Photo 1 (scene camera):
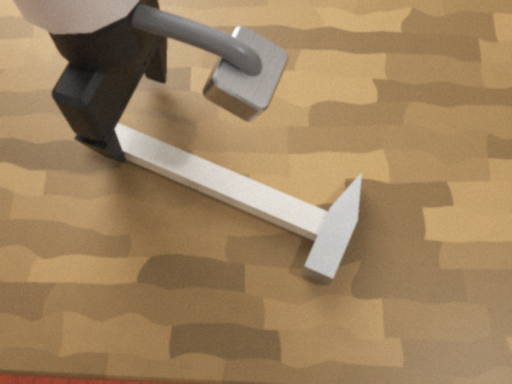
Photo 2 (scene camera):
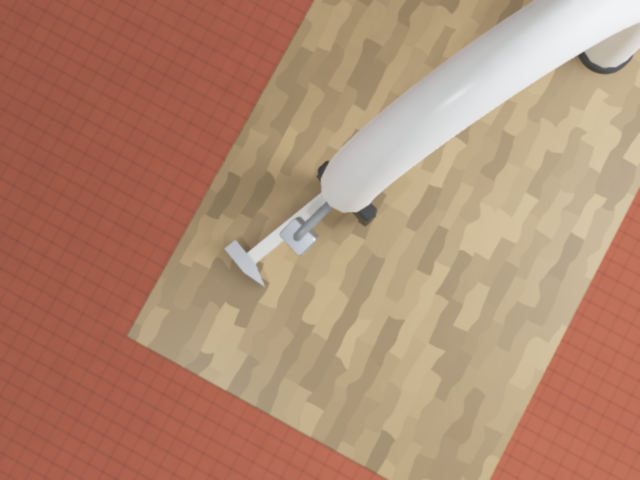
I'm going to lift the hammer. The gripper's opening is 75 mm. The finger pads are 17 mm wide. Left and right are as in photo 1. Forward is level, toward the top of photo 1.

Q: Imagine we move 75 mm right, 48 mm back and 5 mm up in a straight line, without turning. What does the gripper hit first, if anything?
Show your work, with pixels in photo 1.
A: Path of the gripper's tip: (136, 118) to (228, 169)
Height above the table: 7 mm to 12 mm
Nothing is in the way.
Answer: Nothing
